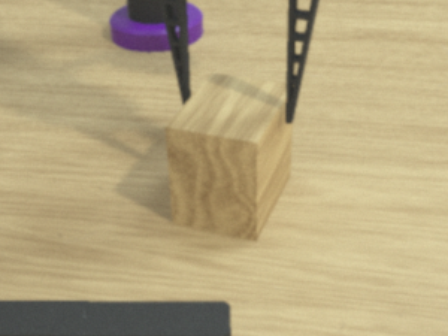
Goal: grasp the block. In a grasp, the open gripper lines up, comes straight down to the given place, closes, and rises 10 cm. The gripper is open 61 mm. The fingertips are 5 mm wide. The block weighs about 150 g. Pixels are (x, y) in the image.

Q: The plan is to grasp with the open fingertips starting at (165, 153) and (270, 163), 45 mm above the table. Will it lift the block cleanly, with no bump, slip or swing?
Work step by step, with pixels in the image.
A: Way in: clear.
The fingers overlap it by 22 mm from their tips.
Width at the pads: 54 mm
Once gripped, the pads press on it about 10° from head-on.
Weight: about 150 g
Center of mass: (233, 153), 25 mm horizontally from the middle of where it's gripped
The pads can hold that.
Answer: Yes.
